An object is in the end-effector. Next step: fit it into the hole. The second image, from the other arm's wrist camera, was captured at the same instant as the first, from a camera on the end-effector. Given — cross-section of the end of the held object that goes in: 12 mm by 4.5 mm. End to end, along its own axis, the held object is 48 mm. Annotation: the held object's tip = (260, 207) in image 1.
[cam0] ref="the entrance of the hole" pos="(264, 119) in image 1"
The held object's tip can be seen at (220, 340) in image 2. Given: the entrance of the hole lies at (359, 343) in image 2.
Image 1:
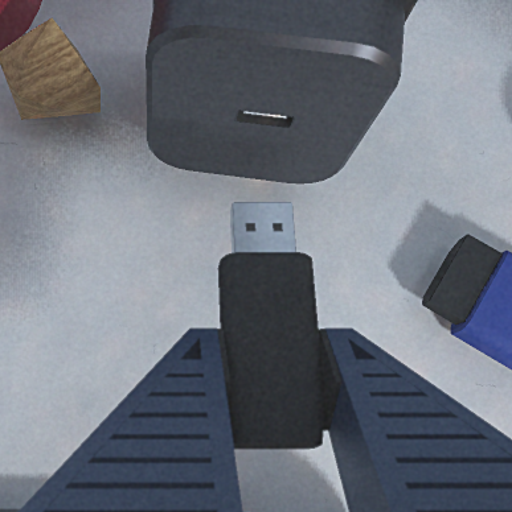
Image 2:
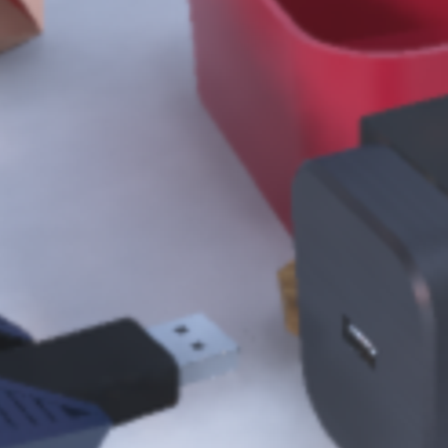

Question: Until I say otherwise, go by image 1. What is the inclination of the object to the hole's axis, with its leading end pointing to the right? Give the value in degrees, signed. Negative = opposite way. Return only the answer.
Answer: -9

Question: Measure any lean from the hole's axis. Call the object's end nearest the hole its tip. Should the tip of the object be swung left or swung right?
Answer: It should be swung right.

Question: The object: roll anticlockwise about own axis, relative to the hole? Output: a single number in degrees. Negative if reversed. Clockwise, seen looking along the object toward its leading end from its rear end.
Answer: 0

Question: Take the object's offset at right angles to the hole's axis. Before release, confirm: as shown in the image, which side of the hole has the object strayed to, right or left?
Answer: Right

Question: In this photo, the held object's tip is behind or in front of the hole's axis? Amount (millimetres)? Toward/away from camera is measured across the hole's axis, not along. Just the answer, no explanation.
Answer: 10.4 mm in front

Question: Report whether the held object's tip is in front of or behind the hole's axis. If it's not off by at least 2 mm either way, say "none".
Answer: In front
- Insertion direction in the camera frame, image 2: [0.83, -0.27, 0.48]
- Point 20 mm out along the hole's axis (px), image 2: (253, 379)
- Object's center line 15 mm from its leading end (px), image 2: (136, 365)
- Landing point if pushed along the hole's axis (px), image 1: (273, 94)
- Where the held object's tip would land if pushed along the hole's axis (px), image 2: (357, 295)
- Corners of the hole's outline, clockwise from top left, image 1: (238, 110), (293, 117), (289, 127), (235, 121)
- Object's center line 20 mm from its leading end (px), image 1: (266, 299)
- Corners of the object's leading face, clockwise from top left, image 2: (201, 311), (240, 346), (239, 369), (200, 334)

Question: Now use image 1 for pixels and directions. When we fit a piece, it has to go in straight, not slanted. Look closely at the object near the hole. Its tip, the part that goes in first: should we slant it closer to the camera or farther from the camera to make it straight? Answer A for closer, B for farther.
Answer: A

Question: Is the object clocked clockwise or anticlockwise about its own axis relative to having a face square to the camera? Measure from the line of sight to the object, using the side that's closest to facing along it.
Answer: Clockwise
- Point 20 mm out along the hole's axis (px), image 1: (254, 202)

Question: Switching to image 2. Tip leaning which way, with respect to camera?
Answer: Away from the camera.
